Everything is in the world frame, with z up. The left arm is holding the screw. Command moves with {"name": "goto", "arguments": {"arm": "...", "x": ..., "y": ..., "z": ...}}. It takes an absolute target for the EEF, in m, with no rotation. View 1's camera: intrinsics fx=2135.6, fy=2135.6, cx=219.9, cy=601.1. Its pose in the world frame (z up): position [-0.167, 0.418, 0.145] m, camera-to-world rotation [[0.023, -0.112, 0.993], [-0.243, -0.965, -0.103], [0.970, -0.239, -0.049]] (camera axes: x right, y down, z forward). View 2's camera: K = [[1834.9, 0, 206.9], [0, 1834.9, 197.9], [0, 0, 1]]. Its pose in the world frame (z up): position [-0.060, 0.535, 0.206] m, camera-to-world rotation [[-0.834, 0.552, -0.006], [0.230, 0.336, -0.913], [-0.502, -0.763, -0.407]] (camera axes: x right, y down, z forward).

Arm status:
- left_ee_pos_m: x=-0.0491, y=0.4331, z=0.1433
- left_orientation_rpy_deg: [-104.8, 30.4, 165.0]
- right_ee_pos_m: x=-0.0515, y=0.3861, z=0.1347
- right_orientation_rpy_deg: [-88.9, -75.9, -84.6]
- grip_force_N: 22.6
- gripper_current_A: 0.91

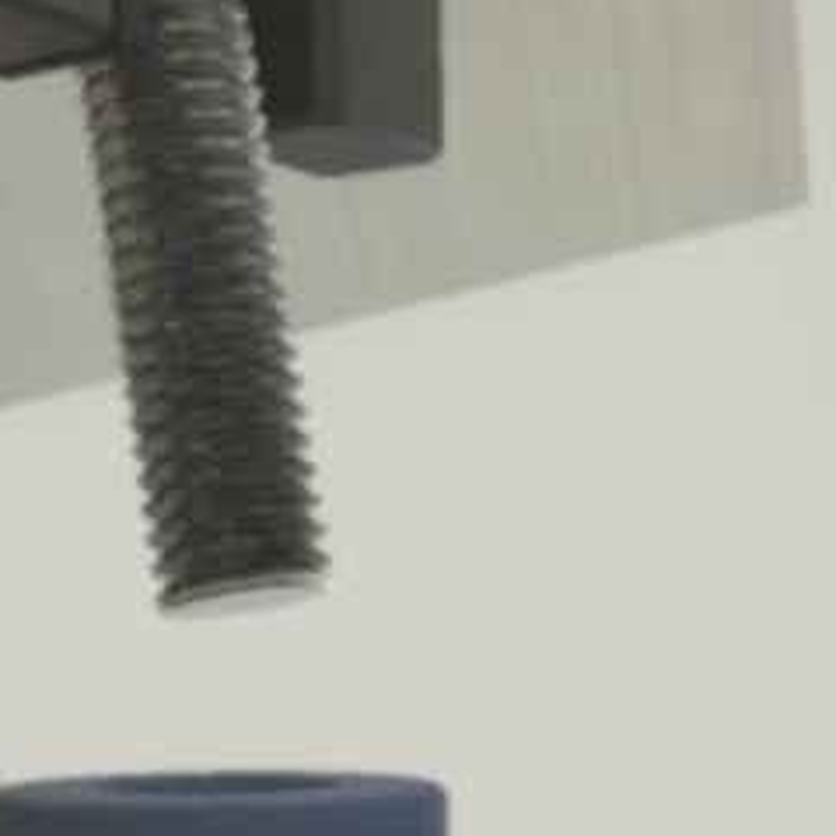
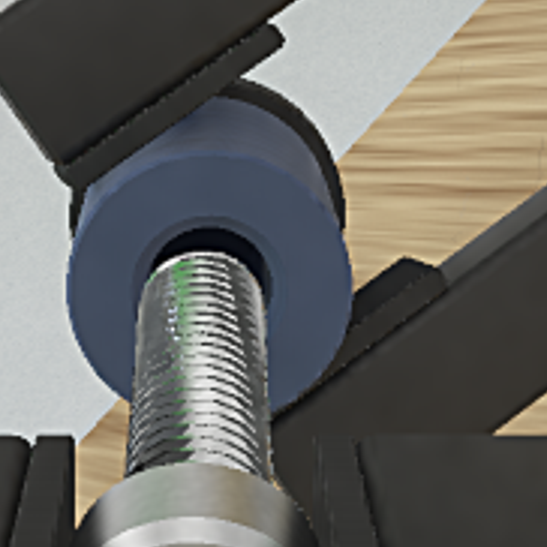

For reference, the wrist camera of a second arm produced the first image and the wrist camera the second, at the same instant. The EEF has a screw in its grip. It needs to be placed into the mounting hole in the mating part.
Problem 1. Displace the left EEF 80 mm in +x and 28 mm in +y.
{"name": "goto", "arguments": {"arm": "left", "x": 0.0309, "y": 0.4611, "z": 0.1433}}
